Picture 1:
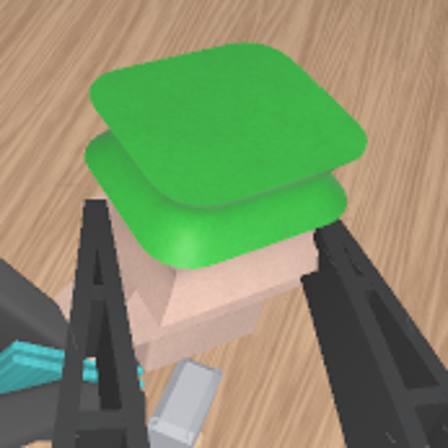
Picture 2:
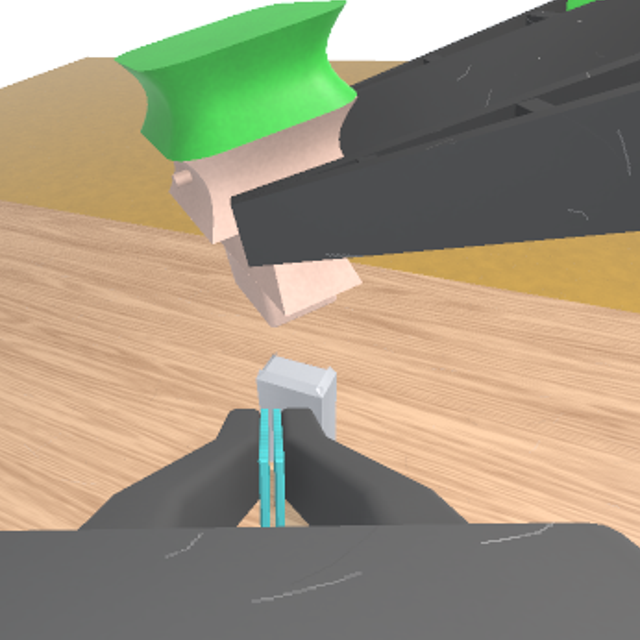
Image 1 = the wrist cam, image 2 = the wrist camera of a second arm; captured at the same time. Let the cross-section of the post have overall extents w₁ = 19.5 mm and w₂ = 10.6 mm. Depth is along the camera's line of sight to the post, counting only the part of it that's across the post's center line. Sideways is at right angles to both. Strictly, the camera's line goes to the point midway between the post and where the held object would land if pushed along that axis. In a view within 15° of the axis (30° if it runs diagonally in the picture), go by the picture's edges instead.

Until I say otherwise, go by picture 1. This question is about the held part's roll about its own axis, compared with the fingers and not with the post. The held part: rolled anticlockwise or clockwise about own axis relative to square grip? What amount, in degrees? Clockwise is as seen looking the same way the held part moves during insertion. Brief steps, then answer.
Across its lower end, its midline runs from [126, 342] to [236, 303]
Square in the fingers, that would run from [120, 325] to [244, 319]
So it's rolled about 19° anticlockwise
Answer: anticlockwise, 19°
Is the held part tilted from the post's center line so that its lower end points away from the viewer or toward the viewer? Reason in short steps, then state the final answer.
If it were straight, the held part would be seen about 31° from end-on
It's seen about 39° from end-on
Its top leans 39 - 31 = 8° away from the viewer, so its lower end points toward the viewer
Answer: toward
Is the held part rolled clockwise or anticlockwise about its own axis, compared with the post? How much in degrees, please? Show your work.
Across its lower end, its midline runs from [126, 342] to [236, 303]
Matched to the post, that would run from [159, 369] to [204, 280]
So it's rolled about 41° clockwise
Answer: clockwise, 41°
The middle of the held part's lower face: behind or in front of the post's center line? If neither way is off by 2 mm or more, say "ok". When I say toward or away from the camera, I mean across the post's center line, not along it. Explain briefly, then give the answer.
Picture 1: lower end at [183, 322], post at [187, 395]
Picture 2: lower end at [282, 290], post at [295, 370]
Let g be the gap along the axis, d the offset away from picture 1's camera, and s the offset to the right in picture 1
s ≈ -4.9 mm
In picture 1 it looks 12.9 mm out along the axis: 0.44 g + 0.9 d + 0.03 s = 12.9
In picture 2 it looks 18.0 mm out along the axis: 0.73 g + 0.22 d + 0.65 s = 18.0
Solving: g = 28.9 mm, d = 0.4 mm
Answer: ok
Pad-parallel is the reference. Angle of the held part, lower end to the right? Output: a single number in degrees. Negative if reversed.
1
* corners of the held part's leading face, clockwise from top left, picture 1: [109, 312], [217, 276], [256, 332], [145, 373]
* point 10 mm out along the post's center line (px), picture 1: [193, 375]
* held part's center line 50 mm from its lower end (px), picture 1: [228, 114]
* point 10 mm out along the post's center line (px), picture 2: [294, 341]
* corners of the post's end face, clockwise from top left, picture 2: [272, 350], [335, 367], [321, 391], [256, 372]
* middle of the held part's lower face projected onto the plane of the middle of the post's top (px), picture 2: [289, 382]
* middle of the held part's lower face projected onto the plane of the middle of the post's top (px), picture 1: [166, 388]
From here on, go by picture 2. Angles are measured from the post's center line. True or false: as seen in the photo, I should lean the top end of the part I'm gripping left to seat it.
False
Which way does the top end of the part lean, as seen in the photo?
Left
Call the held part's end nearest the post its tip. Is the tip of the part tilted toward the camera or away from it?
toward
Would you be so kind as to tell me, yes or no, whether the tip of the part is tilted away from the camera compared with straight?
No
